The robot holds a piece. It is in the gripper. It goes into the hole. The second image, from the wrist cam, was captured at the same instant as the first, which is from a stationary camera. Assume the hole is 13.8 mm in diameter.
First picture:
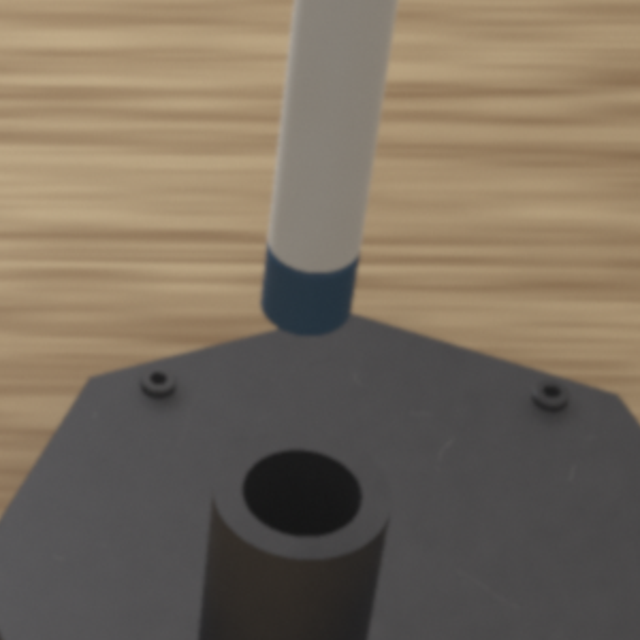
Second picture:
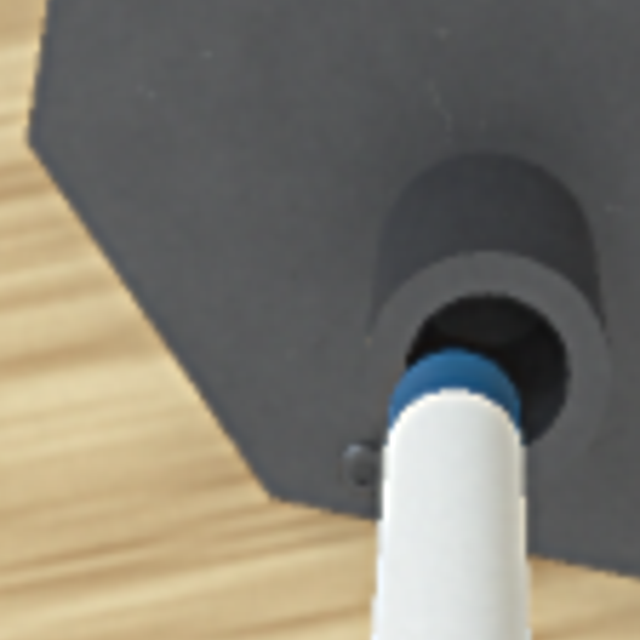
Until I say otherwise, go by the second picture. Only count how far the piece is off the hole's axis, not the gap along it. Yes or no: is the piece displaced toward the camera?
Yes

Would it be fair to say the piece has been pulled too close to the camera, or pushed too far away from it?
pulled

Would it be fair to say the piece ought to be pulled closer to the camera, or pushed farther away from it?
pushed

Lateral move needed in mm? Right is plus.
2.5 mm

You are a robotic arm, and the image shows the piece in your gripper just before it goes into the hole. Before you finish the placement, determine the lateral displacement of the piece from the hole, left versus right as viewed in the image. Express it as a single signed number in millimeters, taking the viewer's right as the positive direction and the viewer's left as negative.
-2.5 mm
